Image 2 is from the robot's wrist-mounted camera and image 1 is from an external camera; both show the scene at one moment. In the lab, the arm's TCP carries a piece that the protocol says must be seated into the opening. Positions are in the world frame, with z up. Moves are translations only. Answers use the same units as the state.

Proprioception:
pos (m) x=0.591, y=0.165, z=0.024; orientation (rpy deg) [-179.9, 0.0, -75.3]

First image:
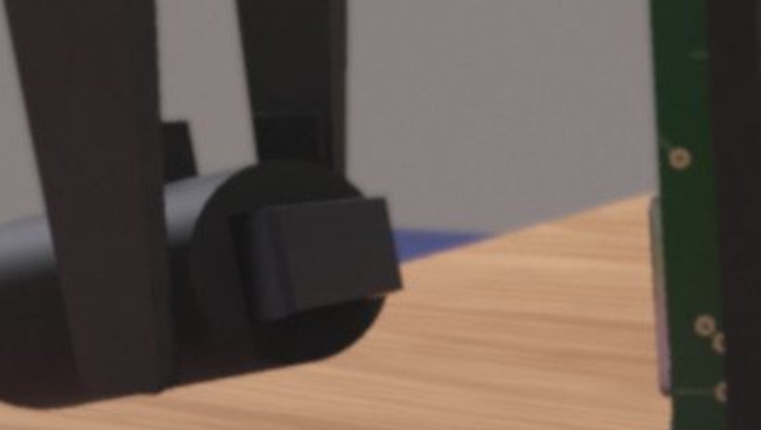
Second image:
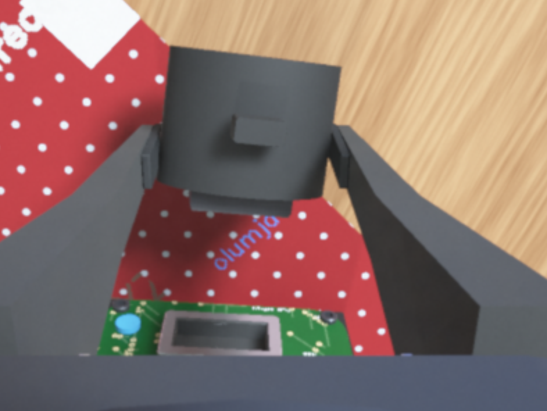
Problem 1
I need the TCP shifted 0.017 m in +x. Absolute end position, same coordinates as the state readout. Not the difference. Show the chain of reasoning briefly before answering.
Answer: Now at x=0.591, y=0.165, z=0.024
Move by x=0.017, y=0.000, z=0.000
x: 0.591 + 0.017 = 0.608
y: 0.165 + 0.000 = 0.165
z: 0.024 + 0.000 = 0.024
Answer: x=0.608, y=0.165, z=0.024
